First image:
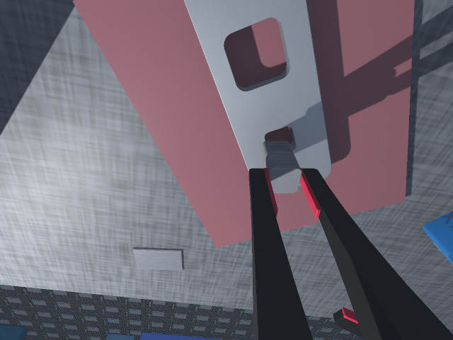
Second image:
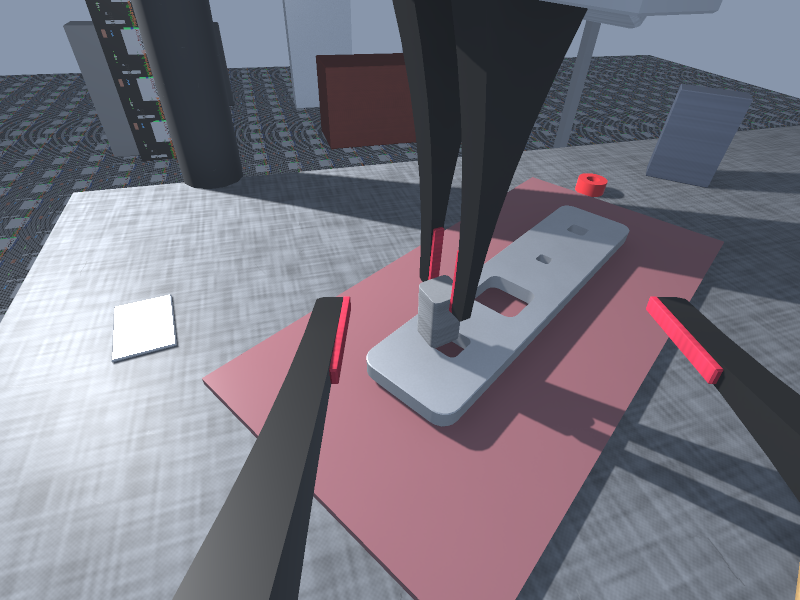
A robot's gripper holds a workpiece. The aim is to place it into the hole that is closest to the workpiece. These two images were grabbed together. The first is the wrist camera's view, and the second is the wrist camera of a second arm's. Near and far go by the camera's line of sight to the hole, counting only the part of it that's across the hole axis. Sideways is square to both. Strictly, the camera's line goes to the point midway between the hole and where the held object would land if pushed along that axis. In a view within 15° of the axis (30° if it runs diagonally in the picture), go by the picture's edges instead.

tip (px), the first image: (274, 152)
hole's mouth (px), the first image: (280, 141)
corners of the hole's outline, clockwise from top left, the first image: (263, 134), (291, 124), (297, 149), (270, 157)
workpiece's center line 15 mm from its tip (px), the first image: (279, 167)
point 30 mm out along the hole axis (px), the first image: (292, 171)
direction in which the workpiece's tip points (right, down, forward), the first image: [-0.01, -0.58, 0.81]
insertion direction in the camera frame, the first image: [0.00, -0.55, 0.84]
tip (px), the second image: (437, 333)
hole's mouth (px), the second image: (449, 341)
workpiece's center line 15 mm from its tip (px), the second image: (439, 308)
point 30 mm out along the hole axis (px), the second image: (457, 289)
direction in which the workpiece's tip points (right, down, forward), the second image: [0.00, 0.75, 0.66]
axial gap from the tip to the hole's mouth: 4.0 mm
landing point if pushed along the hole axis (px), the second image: (436, 339)
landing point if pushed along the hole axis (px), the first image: (273, 148)
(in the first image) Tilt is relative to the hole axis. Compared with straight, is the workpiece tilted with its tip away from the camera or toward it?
It's tilted with its tip toward the camera.
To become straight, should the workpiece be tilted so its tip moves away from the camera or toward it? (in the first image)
It should be tilted so its tip moves away from the camera.
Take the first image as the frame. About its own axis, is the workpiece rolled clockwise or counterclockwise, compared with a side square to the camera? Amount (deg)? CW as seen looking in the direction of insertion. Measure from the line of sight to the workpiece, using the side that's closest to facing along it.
22° clockwise
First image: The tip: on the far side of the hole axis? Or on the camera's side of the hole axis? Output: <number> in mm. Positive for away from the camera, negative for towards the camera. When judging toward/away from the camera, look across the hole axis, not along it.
2.5
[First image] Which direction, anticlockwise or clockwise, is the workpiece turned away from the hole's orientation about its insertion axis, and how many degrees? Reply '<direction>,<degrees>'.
clockwise,20
